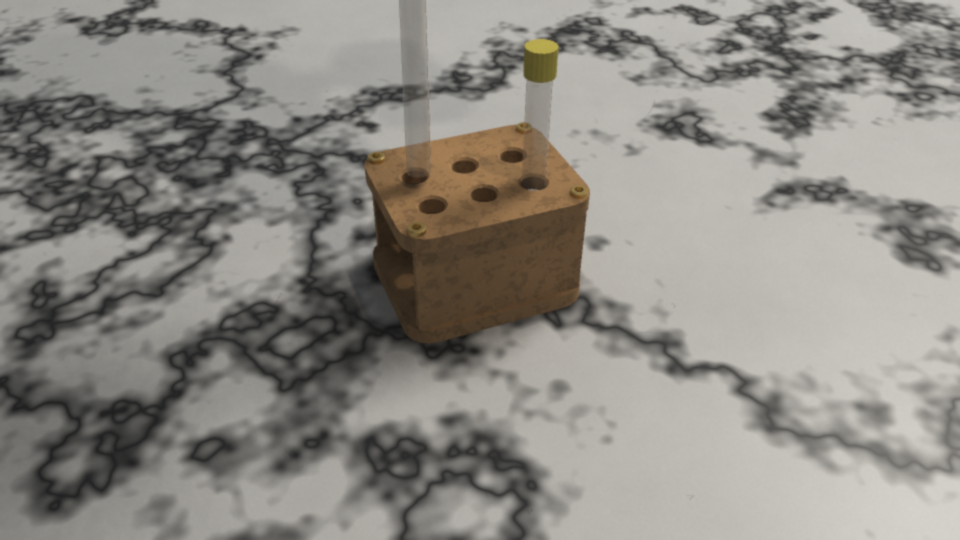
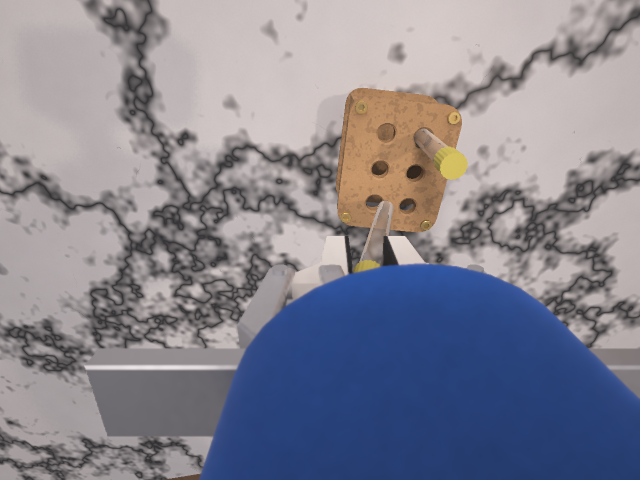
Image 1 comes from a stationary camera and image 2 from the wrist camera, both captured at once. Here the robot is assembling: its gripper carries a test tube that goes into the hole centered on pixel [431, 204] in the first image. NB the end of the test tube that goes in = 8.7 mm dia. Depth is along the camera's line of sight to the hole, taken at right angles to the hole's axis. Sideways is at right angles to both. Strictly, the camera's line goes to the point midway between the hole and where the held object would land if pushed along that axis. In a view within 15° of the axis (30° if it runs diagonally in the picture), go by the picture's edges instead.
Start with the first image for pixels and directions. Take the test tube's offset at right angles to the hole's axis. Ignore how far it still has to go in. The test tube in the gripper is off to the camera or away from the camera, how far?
Away from the camera, 12.9 mm.

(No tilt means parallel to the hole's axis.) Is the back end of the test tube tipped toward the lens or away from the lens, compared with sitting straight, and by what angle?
Away from the lens, 14°

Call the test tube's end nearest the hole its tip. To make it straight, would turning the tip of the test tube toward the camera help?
No

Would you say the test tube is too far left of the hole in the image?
Yes
